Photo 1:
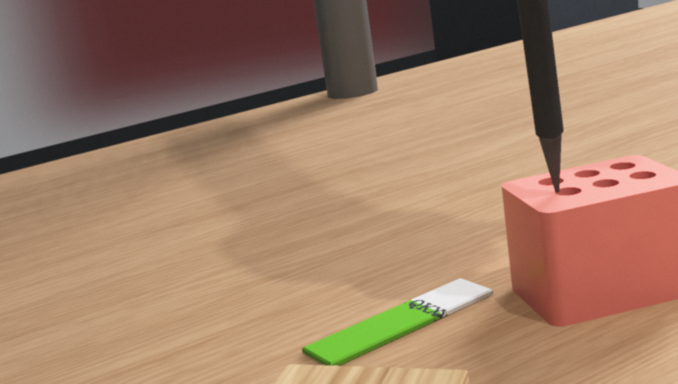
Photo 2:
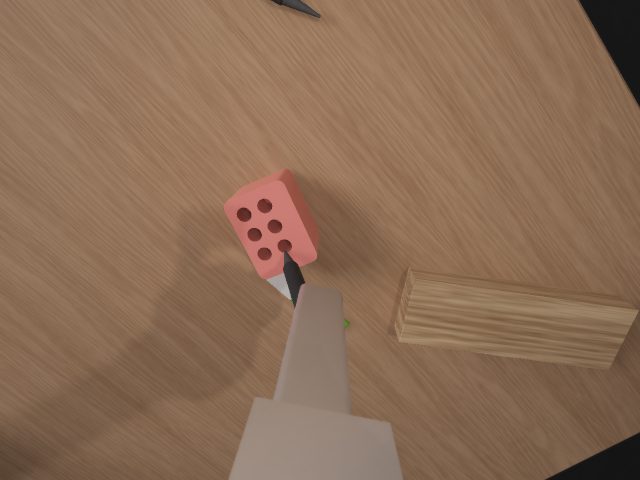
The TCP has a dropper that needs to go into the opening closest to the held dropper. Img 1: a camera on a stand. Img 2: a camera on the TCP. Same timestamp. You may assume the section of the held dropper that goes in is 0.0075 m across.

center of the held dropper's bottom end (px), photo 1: [557, 191]
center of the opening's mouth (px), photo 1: [568, 191]
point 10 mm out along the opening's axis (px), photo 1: [565, 162]
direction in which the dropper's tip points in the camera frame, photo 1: [0.23, 0.83, 0.51]
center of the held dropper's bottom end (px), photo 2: [285, 251]
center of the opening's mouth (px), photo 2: [284, 246]
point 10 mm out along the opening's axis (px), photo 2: [282, 252]
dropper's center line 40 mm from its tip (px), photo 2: [296, 282]
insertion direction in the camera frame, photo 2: [0.03, -0.35, 0.94]
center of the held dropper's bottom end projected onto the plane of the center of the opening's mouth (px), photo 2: [285, 251]
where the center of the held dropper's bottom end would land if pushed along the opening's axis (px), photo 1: [557, 192]
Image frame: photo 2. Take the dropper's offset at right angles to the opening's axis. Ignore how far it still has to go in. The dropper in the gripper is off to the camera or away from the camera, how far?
Away from the camera, 3.3 mm.
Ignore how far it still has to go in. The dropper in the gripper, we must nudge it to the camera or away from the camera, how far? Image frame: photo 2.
To the camera, 3.3 mm.
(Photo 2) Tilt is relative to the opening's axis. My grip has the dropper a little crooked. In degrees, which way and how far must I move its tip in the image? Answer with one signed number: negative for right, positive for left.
-15°
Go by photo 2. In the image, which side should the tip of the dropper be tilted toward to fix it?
Right
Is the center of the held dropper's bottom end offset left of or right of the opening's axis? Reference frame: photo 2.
right
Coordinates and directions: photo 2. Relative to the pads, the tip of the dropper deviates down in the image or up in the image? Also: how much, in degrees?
up, 7 degrees
